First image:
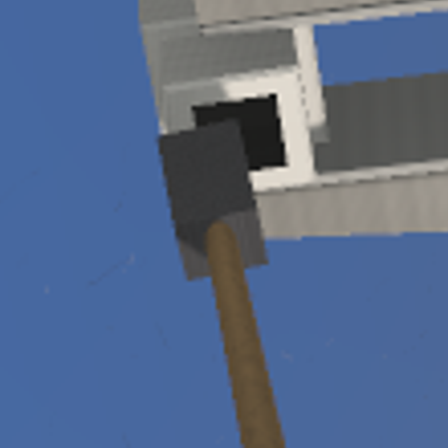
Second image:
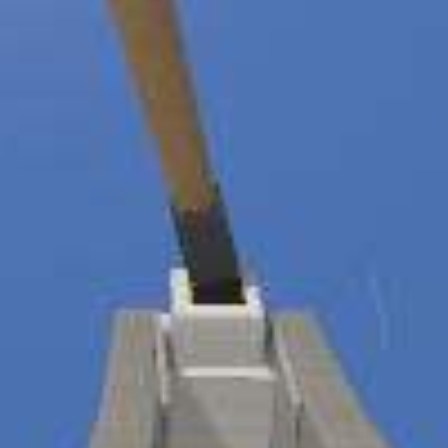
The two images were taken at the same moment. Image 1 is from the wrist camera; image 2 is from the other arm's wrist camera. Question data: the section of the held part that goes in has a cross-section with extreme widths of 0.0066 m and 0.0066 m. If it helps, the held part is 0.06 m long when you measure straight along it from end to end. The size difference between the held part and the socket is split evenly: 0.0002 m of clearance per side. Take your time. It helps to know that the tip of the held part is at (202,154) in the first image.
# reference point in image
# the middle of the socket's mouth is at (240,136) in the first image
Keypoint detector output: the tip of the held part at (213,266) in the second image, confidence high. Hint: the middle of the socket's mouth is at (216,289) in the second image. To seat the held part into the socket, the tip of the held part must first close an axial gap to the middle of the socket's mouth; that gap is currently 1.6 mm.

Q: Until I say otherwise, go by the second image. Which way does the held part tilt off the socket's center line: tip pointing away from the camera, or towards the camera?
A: Away
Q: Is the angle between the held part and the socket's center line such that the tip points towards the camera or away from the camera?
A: Away
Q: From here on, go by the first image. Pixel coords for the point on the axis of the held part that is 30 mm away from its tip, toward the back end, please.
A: (263,446)
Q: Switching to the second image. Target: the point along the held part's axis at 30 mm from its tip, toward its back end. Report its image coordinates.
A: (159,67)
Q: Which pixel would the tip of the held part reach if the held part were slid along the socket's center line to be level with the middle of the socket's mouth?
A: (213,277)
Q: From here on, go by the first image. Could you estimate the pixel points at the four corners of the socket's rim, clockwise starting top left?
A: (191,106), (276,93), (288,166), (205,178)
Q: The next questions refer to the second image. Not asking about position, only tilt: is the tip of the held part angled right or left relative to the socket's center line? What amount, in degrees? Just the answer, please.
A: Right, 15 deg
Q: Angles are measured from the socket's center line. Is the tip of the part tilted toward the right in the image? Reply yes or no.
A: yes
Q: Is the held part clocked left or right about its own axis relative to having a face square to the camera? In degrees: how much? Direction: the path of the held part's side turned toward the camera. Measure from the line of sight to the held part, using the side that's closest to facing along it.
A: Unclear from this view: probably between 23 deg left and 16 deg right. A closer look or another angle would help.
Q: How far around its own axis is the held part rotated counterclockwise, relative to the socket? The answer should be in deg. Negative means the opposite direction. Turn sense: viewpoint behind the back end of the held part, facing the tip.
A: 1
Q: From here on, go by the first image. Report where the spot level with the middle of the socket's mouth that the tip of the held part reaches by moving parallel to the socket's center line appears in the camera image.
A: (202,144)
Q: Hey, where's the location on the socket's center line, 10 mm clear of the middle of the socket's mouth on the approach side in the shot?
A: (245,201)
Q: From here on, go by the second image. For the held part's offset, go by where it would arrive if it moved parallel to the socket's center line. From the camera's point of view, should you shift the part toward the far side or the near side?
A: The near side
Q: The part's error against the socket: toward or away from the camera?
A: Away
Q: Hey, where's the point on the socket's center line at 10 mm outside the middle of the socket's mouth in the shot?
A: (220,221)
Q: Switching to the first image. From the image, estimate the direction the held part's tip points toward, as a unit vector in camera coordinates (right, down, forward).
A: [-0.17, -0.73, 0.66]
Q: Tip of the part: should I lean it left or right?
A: Right.
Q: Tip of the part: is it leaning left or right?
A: Left.
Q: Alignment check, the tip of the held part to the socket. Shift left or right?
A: Right
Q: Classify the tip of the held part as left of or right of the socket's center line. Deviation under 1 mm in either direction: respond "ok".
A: Left
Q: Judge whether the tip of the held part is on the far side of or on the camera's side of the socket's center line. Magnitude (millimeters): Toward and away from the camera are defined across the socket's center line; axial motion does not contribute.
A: Far side, 0.5 mm
